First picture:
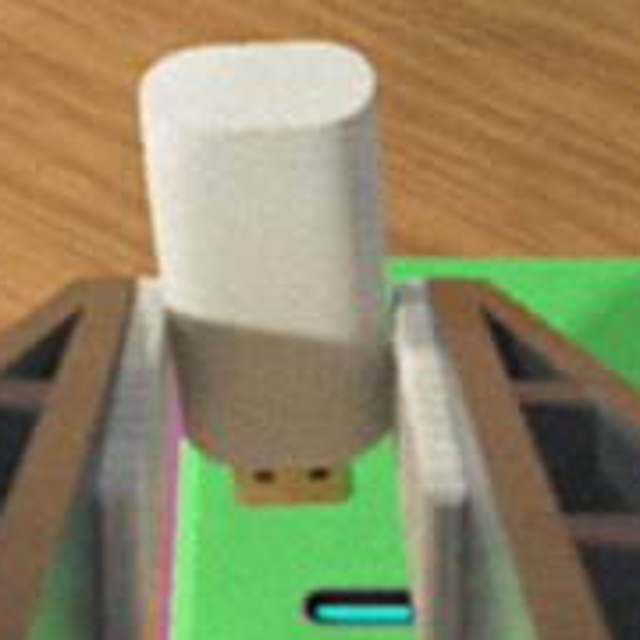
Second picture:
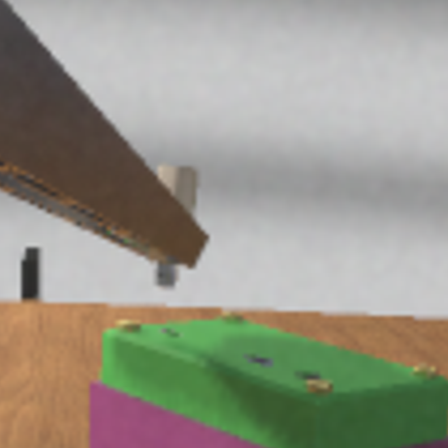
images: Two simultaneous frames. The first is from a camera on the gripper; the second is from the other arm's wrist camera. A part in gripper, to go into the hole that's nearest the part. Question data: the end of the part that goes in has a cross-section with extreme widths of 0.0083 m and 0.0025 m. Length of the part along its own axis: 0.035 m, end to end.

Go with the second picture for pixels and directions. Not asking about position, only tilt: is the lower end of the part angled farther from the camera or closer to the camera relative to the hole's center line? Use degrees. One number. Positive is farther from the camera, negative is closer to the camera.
-6.2

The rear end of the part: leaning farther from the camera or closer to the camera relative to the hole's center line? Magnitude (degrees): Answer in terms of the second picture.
farther, 6.2°

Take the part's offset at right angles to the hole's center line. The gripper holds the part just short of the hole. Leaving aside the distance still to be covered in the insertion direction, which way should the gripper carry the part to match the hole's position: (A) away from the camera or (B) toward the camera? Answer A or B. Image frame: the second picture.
B

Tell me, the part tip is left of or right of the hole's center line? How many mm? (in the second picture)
left, 2.3 mm

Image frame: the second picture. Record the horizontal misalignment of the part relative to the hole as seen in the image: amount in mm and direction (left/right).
2.3 mm left

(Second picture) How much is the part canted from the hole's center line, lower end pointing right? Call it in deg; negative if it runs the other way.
-2.9
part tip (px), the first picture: [294, 494]
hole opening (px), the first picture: [363, 606]
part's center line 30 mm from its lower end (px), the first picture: [262, 153]
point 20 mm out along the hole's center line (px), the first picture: [367, 434]
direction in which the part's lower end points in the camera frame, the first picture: [0.07, 0.79, 0.61]
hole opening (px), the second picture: [170, 332]
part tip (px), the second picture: [164, 287]
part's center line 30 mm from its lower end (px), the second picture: [176, 184]
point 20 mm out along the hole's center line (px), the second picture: [174, 263]
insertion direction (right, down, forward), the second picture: [-0.10, 0.96, 0.25]
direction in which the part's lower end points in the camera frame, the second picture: [-0.13, 0.98, 0.13]
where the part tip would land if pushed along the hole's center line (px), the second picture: [162, 329]
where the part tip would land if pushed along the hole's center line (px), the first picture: [296, 597]
